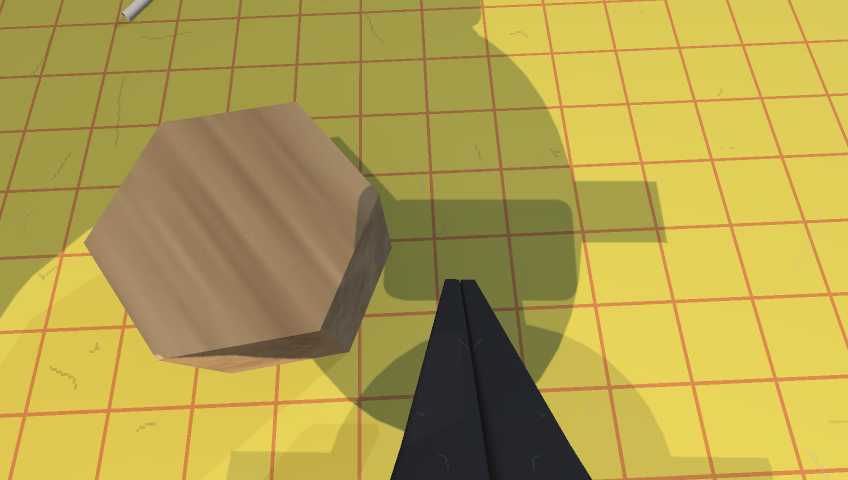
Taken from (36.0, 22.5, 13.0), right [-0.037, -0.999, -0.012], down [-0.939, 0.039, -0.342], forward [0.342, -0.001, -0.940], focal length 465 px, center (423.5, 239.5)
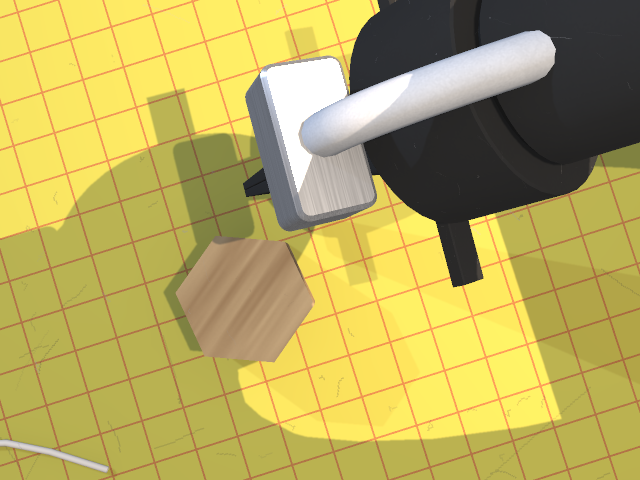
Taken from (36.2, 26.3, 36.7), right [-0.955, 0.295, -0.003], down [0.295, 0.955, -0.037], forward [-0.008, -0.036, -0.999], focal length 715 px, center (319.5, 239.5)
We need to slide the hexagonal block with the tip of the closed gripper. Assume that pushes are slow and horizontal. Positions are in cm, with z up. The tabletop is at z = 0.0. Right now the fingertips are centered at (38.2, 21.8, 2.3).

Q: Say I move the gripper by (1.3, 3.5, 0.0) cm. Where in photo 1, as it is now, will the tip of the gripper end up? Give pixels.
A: (311, 259)

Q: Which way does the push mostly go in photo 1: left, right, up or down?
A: left

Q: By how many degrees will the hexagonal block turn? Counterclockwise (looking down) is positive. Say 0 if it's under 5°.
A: 0
